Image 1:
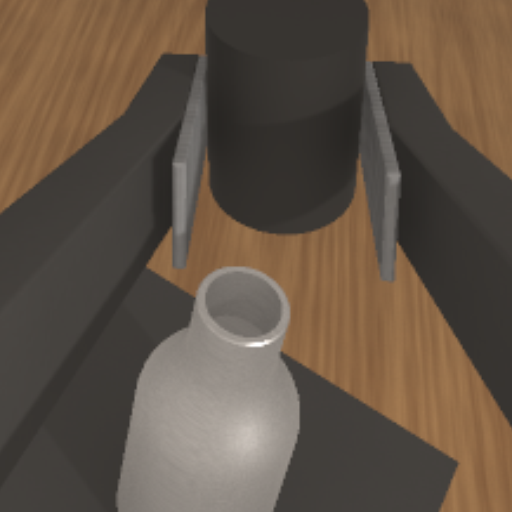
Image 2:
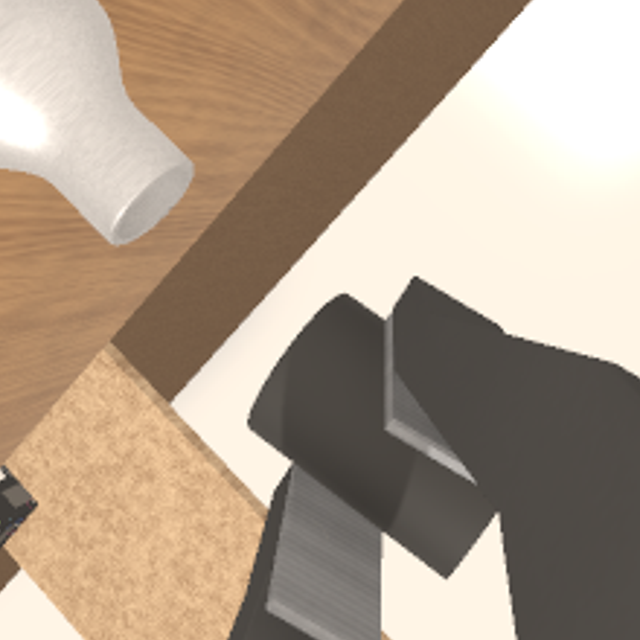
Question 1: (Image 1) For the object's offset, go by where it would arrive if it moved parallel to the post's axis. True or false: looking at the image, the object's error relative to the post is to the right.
True
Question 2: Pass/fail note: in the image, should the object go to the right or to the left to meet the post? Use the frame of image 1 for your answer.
To the left
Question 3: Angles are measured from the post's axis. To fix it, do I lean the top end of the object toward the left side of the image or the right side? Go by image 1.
Right side
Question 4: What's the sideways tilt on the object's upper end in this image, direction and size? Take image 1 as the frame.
Left, 9°
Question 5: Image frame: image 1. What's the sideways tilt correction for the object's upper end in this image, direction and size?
Right, 9°
